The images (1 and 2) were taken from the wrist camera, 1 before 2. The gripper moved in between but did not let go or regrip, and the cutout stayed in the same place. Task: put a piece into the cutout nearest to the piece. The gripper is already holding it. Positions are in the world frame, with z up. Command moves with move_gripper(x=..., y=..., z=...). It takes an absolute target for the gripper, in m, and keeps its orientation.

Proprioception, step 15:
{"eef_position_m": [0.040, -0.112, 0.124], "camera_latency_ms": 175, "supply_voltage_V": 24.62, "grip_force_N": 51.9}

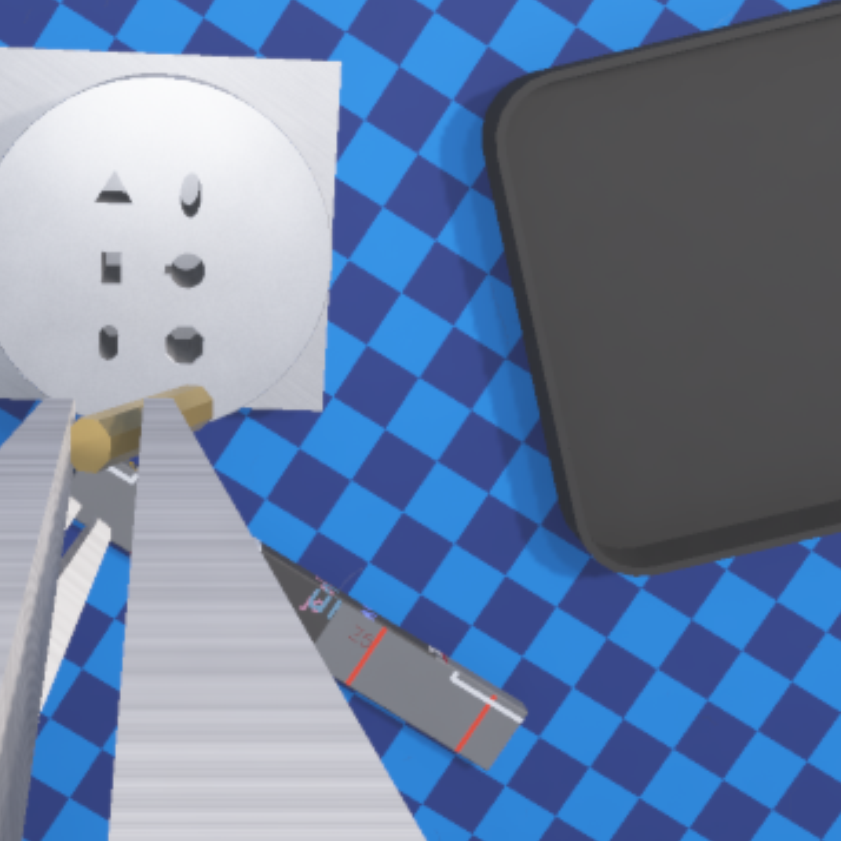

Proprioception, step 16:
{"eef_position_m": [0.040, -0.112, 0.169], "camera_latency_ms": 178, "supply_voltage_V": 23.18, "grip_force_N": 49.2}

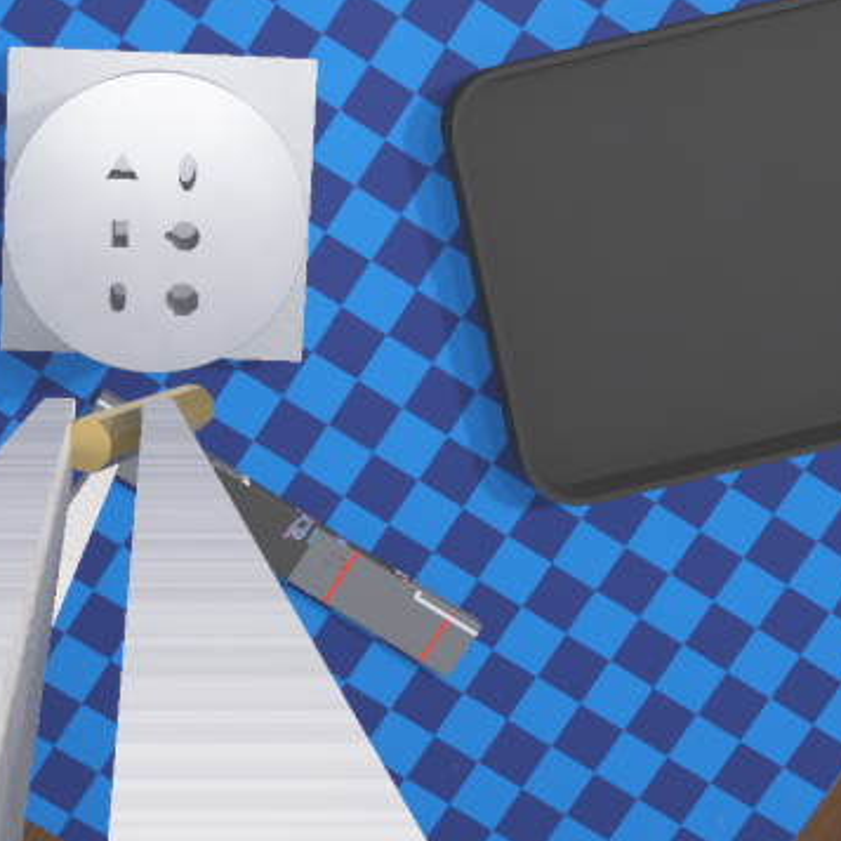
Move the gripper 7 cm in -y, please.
move_gripper(x=0.040, y=-0.182, z=0.169)
